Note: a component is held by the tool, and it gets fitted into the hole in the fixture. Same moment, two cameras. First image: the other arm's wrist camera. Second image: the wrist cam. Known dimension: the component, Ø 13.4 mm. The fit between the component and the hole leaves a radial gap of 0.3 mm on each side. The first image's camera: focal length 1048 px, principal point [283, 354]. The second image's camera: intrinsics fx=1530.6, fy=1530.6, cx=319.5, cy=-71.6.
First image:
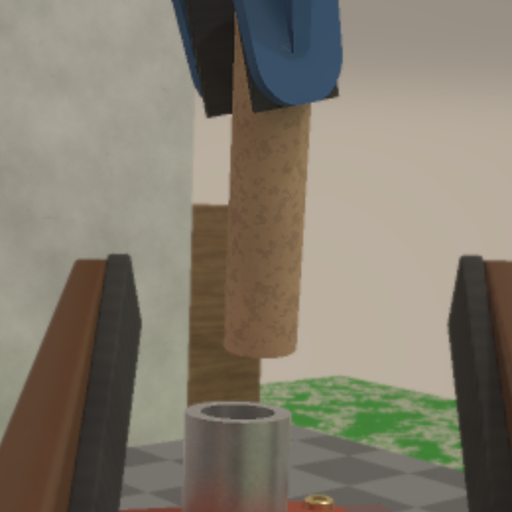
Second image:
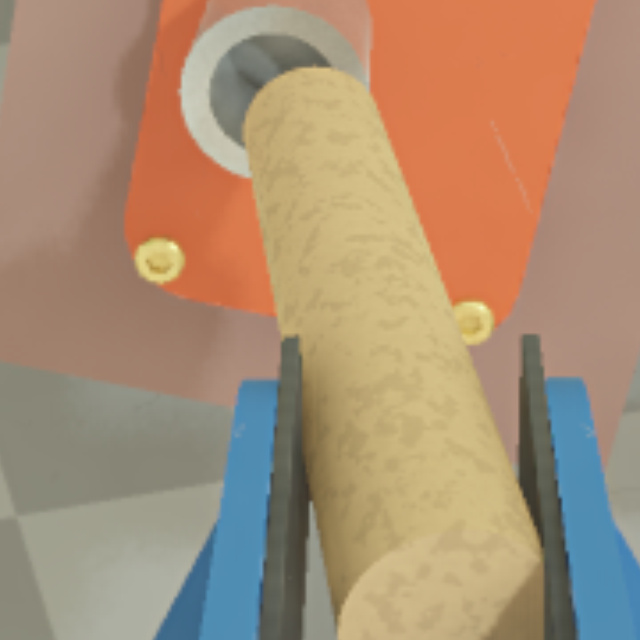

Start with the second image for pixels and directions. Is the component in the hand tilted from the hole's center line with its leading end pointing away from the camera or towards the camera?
towards
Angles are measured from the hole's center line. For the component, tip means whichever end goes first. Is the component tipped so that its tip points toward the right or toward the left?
Its tip points toward the left.
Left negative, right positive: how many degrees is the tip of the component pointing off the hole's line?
-11°
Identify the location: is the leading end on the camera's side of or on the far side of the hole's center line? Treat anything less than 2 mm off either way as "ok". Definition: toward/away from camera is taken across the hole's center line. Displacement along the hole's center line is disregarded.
camera's side
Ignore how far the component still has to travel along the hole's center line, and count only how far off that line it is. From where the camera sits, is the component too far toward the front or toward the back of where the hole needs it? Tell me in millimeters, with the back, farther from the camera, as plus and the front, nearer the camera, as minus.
-2.5 mm
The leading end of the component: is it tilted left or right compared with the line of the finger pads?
left
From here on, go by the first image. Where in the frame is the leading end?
[260, 346]
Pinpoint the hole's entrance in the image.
[238, 411]
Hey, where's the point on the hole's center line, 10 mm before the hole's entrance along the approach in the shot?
[239, 359]
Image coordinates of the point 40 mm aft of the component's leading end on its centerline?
[270, 125]
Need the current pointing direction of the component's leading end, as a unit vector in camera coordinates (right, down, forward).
[-0.05, 0.94, 0.33]
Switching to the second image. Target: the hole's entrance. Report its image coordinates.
[274, 95]
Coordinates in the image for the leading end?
[311, 128]
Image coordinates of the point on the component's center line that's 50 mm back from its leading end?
[407, 469]
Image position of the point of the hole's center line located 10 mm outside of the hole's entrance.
[266, 132]
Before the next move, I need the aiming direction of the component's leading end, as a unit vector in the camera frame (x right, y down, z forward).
[-0.13, -0.34, 0.93]
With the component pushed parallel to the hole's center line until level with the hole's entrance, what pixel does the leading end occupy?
[318, 80]
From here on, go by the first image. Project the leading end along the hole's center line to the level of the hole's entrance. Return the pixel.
[257, 415]
